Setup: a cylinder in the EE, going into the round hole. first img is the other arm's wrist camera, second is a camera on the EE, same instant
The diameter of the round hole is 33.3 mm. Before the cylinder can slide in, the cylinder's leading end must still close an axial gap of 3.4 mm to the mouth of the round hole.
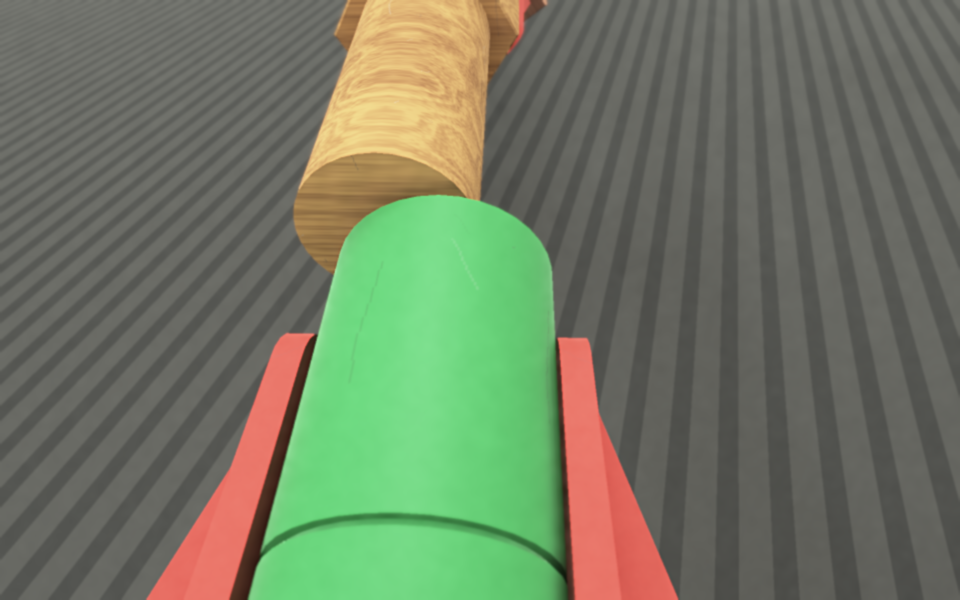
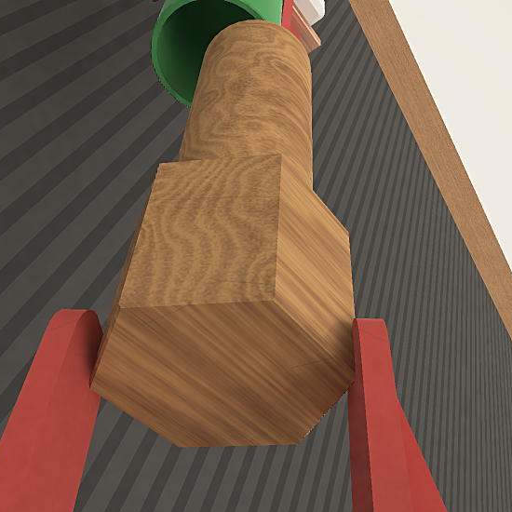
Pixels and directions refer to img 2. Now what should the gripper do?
Move the cylinder 13 mm left. Then push it straight in.
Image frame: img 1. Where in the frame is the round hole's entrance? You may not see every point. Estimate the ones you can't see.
[445, 277]
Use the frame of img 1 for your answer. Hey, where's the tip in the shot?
[386, 229]
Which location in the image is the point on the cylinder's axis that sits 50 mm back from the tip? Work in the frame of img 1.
[416, 80]
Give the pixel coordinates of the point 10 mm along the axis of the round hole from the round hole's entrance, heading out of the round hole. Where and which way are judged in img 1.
[449, 239]
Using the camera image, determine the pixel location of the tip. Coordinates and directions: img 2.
[256, 74]
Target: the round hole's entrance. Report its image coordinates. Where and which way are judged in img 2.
[214, 57]
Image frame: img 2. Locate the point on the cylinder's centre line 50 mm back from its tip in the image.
[244, 176]
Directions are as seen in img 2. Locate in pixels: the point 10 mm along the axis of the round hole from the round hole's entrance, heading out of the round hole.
[210, 73]
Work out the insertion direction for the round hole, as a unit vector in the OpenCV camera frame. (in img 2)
[0.05, -0.70, 0.72]
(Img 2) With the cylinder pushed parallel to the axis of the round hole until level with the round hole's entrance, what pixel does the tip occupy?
[257, 68]
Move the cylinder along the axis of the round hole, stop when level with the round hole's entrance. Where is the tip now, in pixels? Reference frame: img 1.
[383, 243]
